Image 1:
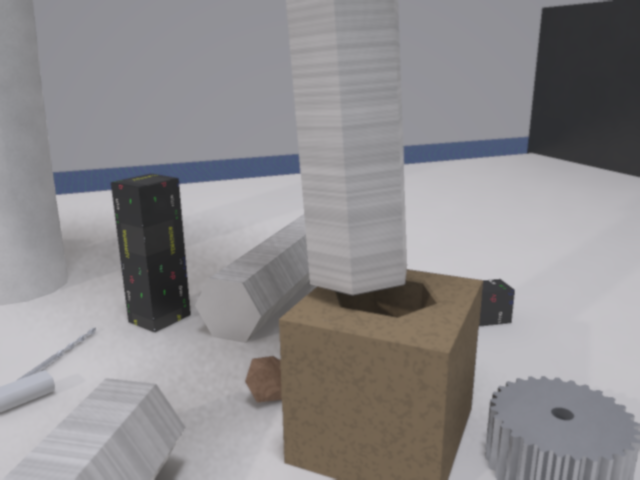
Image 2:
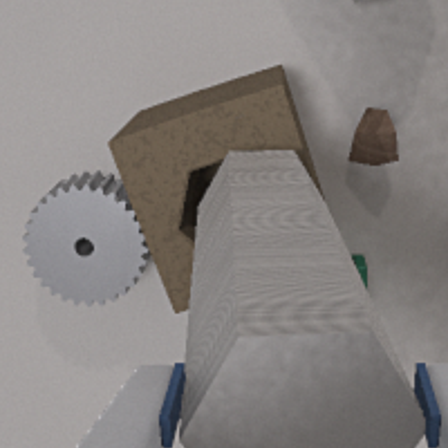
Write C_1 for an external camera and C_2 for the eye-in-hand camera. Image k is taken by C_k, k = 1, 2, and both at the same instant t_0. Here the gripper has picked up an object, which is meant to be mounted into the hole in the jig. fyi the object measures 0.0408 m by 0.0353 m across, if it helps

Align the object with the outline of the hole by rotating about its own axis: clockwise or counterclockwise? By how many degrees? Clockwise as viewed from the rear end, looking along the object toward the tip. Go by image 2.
Counterclockwise, 16.9°

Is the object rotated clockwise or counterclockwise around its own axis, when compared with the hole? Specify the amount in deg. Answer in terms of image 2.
Clockwise, 16.9°

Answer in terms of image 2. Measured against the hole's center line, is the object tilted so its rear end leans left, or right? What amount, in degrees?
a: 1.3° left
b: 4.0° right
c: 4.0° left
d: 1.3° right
b

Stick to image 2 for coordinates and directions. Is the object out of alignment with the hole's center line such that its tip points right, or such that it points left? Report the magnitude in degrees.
Left, 4.0°

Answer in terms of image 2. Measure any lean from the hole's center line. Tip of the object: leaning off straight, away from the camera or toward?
Away

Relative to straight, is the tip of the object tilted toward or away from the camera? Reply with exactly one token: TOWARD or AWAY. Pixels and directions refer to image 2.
AWAY

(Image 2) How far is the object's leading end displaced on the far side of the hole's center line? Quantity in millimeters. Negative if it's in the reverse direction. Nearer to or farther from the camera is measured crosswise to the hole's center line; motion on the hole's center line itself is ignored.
-6

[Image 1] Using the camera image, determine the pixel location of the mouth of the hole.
(384, 293)

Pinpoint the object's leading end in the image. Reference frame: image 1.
(359, 274)

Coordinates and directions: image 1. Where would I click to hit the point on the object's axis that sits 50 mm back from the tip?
(352, 145)

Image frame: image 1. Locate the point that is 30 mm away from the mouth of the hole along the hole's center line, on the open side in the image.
(386, 218)

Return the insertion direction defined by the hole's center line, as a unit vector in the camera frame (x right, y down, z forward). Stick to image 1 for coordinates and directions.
[0.01, 0.95, 0.31]

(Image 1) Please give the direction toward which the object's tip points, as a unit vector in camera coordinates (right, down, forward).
[0.08, 0.96, 0.28]

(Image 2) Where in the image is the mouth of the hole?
(237, 212)

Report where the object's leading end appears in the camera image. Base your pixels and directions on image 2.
(262, 204)

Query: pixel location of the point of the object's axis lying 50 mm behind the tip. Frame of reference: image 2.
(271, 254)

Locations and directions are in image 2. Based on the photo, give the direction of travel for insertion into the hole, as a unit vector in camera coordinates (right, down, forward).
[-0.02, -0.46, 0.89]

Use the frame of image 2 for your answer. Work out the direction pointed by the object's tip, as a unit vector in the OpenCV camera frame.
[-0.10, -0.45, 0.89]

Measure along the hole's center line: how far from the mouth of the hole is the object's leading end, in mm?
7 mm

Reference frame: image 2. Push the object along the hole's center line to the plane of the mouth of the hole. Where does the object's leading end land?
(262, 198)

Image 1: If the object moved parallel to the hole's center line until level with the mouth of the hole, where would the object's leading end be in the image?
(359, 291)
